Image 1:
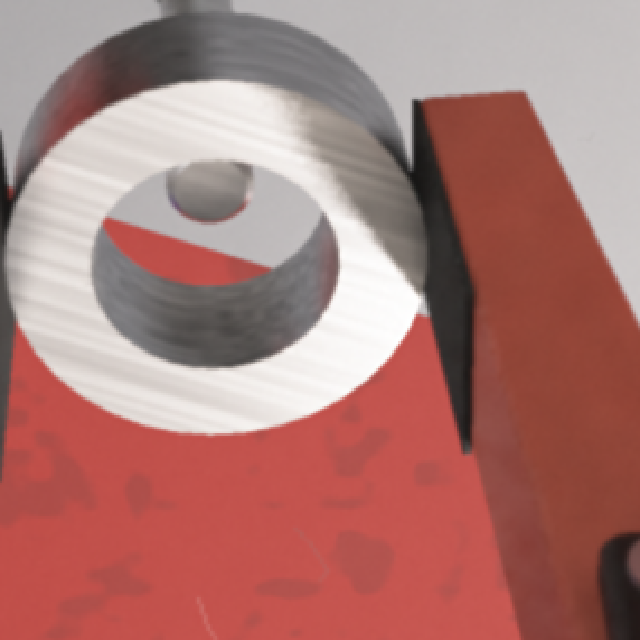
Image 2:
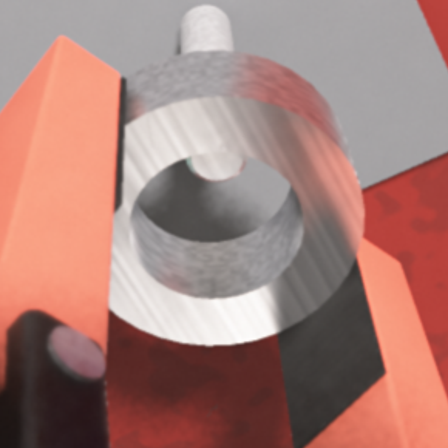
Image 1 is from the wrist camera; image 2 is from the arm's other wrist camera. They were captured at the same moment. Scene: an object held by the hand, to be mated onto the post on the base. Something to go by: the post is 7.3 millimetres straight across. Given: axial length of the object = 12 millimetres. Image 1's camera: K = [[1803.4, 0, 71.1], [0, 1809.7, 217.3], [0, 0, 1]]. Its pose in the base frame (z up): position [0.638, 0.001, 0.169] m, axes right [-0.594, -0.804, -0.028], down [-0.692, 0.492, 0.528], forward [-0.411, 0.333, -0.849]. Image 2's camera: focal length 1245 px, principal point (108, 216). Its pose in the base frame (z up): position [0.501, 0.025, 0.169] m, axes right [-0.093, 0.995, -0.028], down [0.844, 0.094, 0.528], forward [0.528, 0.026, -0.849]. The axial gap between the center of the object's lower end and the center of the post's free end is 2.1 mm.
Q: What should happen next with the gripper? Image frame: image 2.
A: It's lined up and straight, so guide it straight on.
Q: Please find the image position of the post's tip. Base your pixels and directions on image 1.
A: (210, 189)
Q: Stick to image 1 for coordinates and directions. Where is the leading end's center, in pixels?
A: (210, 188)
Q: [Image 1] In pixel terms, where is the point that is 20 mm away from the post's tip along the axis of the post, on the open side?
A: (220, 330)
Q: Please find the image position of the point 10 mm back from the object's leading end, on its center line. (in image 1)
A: (214, 256)
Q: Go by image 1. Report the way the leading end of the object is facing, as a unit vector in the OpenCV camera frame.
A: [0.03, -0.53, 0.85]
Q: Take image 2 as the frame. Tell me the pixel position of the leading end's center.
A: (211, 174)
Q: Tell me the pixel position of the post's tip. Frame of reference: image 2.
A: (217, 158)
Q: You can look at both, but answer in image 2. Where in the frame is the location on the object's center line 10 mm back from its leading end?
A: (215, 220)
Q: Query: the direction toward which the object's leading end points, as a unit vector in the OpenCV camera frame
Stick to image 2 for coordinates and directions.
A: [0.02, -0.53, 0.85]
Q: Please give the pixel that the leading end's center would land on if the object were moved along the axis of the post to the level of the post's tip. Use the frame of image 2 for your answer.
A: (210, 165)
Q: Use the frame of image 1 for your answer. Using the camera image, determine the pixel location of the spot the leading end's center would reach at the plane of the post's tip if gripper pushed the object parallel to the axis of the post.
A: (209, 175)
